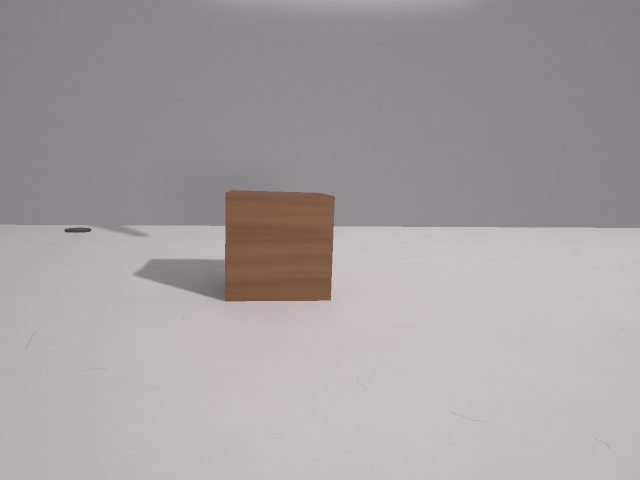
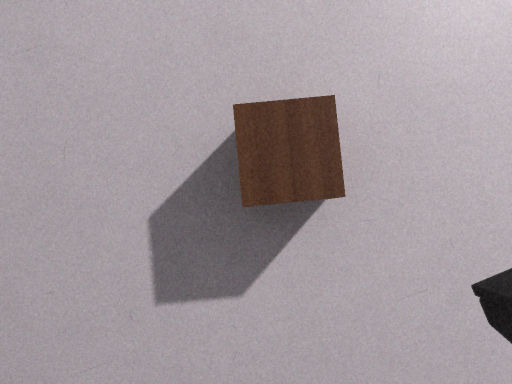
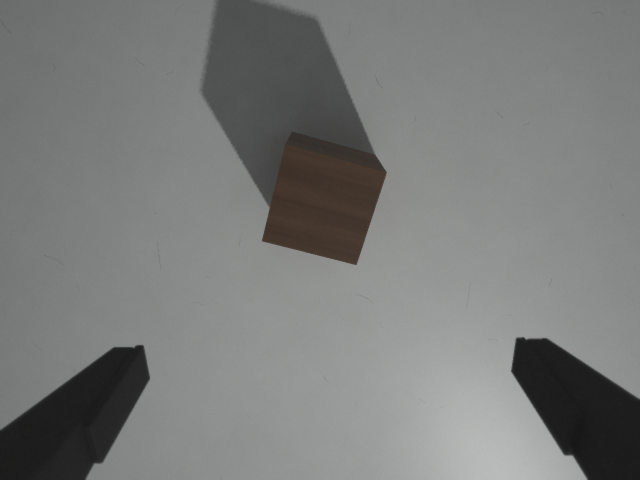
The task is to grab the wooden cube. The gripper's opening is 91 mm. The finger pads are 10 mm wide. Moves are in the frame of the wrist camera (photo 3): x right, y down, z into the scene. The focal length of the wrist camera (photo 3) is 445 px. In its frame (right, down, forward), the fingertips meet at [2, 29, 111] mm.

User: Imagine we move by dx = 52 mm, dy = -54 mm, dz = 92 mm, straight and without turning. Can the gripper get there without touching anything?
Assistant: No.
